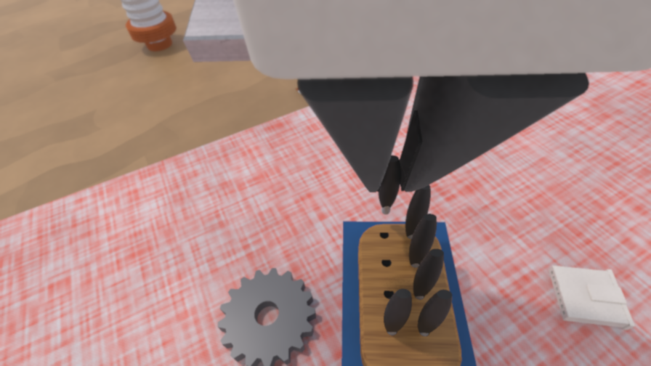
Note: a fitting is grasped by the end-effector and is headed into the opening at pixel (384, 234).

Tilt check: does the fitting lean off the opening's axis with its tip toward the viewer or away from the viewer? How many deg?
8° away
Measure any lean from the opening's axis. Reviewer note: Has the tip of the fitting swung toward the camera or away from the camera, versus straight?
The tip has swung 8° away from the camera.
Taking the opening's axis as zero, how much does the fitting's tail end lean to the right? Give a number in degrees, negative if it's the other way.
-1
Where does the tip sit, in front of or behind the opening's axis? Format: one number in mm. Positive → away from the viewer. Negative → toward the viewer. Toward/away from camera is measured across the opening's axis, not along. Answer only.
6
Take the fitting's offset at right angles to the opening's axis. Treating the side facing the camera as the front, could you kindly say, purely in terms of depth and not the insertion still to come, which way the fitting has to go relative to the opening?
Toward the front
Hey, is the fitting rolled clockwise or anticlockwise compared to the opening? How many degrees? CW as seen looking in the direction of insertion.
Hard to tell from this view: probably between 19° clockwise and 13° anticlockwise. A closer look or another angle would help.
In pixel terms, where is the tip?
(385, 210)
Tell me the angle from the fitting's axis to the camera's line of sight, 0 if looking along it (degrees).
27
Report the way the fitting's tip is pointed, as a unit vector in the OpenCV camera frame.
[0.09, 0.53, 0.85]
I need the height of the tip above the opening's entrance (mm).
10
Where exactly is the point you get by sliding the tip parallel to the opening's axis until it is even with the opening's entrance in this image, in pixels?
(383, 223)
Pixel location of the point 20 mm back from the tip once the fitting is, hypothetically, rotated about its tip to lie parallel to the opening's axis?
(390, 180)
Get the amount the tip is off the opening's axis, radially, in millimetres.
6
